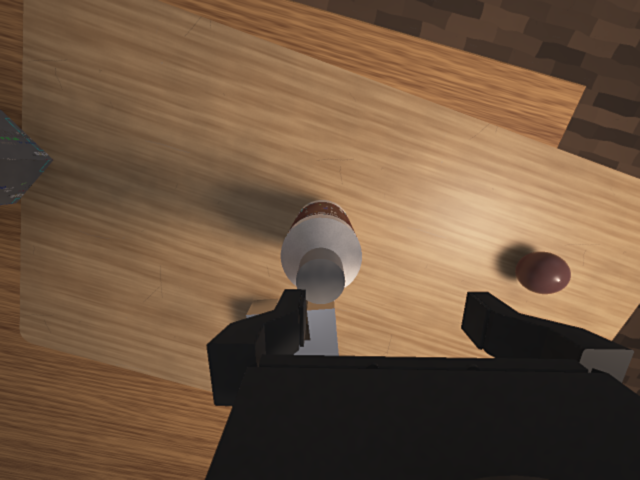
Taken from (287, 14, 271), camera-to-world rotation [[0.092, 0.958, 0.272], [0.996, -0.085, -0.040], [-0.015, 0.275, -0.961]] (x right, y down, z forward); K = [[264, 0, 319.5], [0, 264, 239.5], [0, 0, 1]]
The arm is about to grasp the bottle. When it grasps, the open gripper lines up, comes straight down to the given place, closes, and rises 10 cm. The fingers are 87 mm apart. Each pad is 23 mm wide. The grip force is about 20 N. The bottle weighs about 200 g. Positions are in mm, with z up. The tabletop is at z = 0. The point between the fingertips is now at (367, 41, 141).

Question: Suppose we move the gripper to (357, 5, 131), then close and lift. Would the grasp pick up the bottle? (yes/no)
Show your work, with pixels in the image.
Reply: Open fingertips: (244, 287) and (393, 289)
Their height above the table: 131 mm
Way in: clear.
The fingers overlap it by 4 mm from their tips.
Width at the pads: 27 mm
Once gripped, the pads press on it head-on.
Weight: about 200 g
Center of mass: (321, 242), 4 mm horizontally from the middle of where it's gripped
The pads can hold that.
Answer: yes

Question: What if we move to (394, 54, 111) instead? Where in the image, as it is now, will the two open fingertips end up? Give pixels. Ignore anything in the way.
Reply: (332, 318) and (459, 320)

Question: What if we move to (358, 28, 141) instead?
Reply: (281, 295) and (440, 297)

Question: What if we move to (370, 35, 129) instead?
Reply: (297, 302) and (442, 304)

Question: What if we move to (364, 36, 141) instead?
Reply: (297, 303) and (455, 305)
